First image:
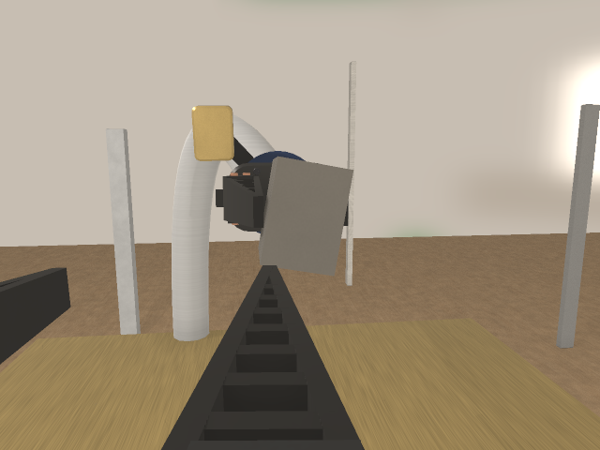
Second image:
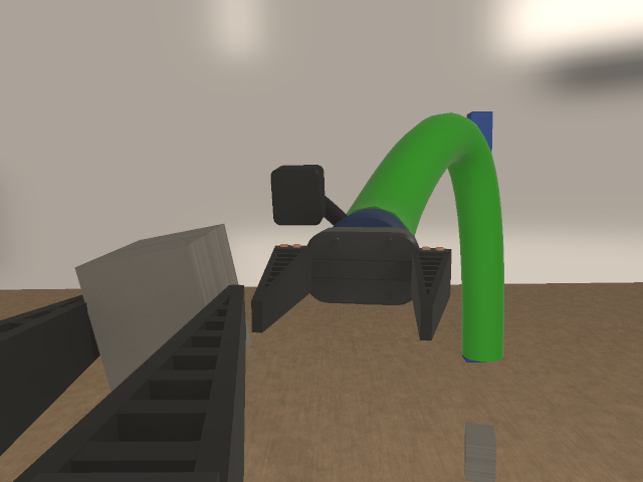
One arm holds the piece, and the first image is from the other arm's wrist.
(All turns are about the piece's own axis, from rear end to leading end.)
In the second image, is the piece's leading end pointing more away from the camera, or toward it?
away
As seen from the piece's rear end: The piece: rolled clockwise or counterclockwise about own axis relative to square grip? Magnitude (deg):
10° counterclockwise
